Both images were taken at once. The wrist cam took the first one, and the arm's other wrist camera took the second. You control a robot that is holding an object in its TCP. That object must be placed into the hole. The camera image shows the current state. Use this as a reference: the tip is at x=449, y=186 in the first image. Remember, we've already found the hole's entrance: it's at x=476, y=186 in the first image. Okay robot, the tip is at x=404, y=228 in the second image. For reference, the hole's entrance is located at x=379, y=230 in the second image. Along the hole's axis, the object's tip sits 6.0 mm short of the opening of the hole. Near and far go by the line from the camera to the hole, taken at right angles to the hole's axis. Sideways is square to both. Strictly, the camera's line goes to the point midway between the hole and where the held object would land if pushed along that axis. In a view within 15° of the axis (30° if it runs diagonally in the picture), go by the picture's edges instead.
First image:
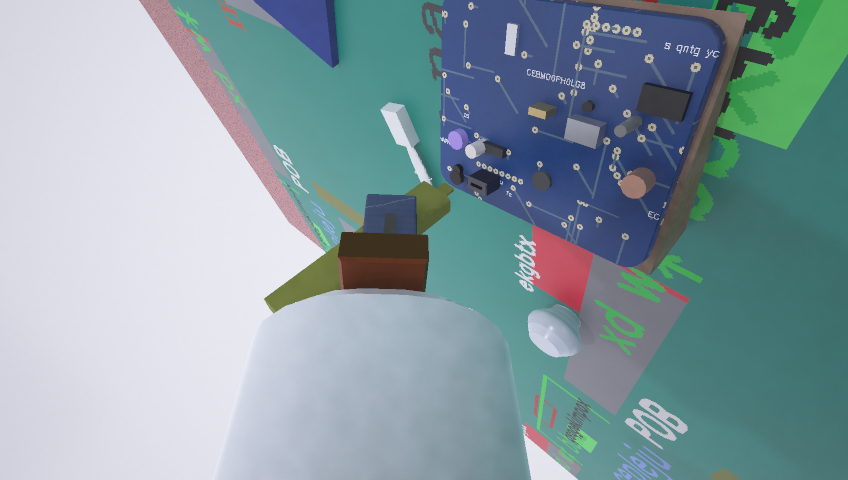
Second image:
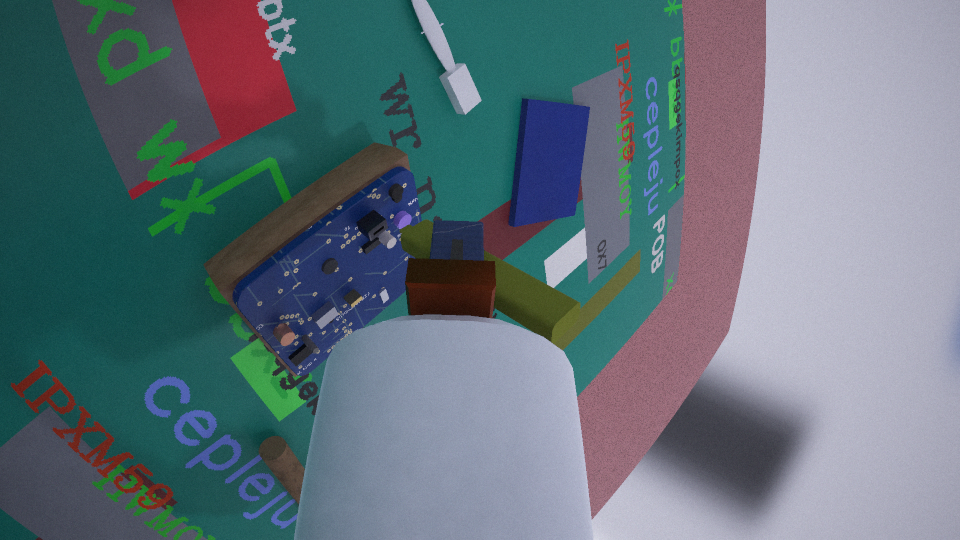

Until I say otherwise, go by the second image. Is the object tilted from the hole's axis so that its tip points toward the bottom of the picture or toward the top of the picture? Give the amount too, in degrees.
down, 5°

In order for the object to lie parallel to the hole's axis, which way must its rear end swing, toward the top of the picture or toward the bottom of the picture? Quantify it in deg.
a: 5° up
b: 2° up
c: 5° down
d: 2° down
c

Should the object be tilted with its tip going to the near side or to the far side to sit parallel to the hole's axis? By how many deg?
near side, 10°

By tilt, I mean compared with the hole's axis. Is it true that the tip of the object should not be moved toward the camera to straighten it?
No

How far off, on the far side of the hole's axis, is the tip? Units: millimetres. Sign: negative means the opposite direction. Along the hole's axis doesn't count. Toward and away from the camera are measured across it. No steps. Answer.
2.6

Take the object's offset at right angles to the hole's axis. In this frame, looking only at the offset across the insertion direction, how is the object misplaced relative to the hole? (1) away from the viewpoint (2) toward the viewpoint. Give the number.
1
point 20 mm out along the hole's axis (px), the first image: x=434, y=209
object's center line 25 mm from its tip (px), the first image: x=395, y=227
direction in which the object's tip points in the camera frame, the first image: [0.71, -0.57, 0.41]
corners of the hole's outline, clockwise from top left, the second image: x=373, y=233, x=383, y=225, x=384, y=227, x=374, y=235
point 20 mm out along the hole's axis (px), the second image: x=416, y=261
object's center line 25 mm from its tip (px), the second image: x=452, y=256
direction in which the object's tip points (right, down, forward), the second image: [-0.72, -0.41, 0.56]
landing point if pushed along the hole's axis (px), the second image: x=393, y=219
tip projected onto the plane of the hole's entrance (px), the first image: x=461, y=179
